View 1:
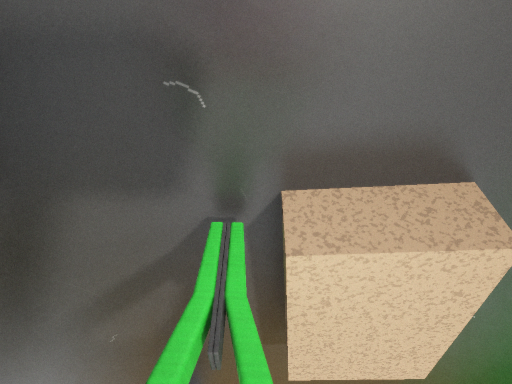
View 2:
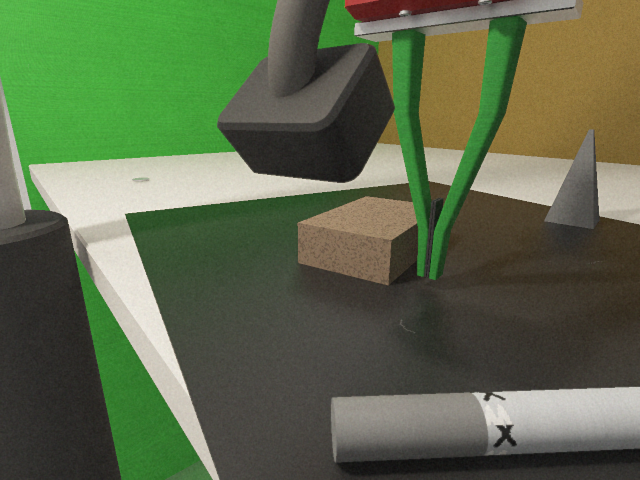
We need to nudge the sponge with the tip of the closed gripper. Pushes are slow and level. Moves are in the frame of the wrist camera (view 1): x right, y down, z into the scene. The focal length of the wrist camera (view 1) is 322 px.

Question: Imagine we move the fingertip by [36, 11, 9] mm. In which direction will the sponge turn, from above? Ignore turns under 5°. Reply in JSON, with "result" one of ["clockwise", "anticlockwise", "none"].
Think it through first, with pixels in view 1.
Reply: The push goes from [227, 232] to [325, 258].
In view 1, it goes mostly right.
The center of mass is at [364, 299]. Projected to the push's height, it's at [360, 285].
The push's line passes above the center of mass.
Pushing right, above the center of mass, turns it clockwise.
Answer: {"result": "clockwise"}
